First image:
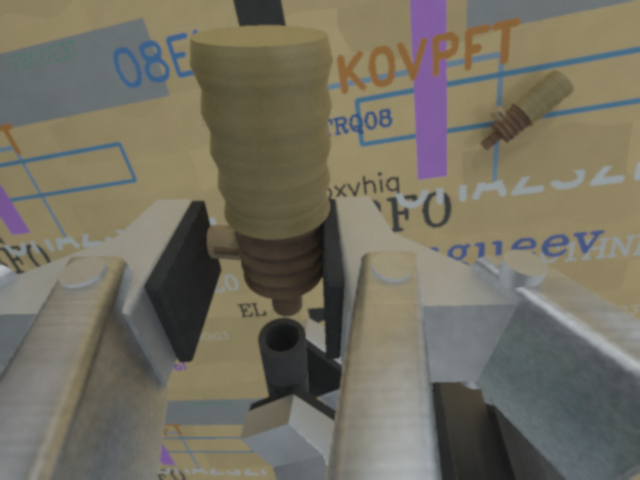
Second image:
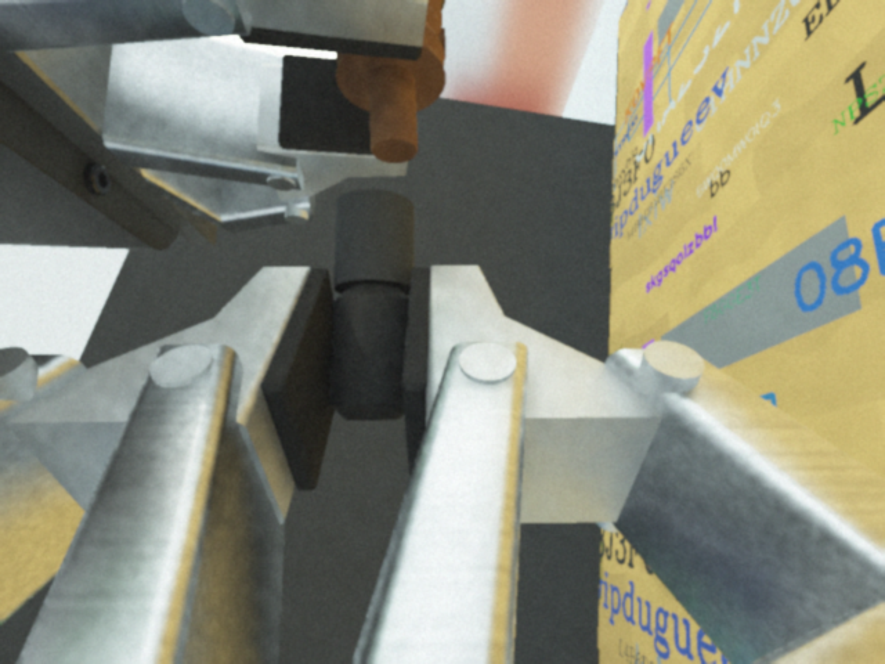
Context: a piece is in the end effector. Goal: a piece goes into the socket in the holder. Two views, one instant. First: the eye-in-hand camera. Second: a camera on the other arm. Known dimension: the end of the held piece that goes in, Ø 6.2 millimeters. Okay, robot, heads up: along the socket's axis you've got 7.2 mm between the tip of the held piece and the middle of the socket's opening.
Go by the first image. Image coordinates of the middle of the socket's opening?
[282, 336]
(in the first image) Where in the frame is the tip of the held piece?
[287, 304]
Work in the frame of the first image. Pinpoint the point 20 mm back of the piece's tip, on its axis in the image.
[279, 227]
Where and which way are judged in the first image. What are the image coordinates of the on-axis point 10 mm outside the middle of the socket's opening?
[278, 304]
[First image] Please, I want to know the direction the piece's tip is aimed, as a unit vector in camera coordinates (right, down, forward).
[0.00, 0.77, 0.64]
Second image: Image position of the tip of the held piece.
[394, 151]
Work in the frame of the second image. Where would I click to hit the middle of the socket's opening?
[375, 207]
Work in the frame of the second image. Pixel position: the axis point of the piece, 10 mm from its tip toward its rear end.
[392, 83]
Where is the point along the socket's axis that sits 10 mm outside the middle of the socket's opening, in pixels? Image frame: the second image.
[376, 137]
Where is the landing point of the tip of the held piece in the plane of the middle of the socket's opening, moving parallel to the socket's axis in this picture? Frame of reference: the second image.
[394, 203]
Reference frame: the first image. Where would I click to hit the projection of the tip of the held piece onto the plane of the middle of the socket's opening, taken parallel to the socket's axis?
[289, 327]
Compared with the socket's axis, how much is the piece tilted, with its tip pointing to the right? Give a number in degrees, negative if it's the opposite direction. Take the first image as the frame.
0
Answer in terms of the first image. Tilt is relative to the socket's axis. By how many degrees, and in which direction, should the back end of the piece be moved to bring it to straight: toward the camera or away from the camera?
2°, away from the camera
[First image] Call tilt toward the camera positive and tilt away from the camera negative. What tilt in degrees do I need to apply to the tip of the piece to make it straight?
+2°
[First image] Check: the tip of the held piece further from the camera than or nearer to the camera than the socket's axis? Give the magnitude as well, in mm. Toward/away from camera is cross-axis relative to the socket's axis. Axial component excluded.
Further, 2.2 mm
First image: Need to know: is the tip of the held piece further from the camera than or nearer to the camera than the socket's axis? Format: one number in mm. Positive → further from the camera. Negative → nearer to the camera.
2.2
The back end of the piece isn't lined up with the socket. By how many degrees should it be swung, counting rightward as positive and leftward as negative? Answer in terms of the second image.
+2°
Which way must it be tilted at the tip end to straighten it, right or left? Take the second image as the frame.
left
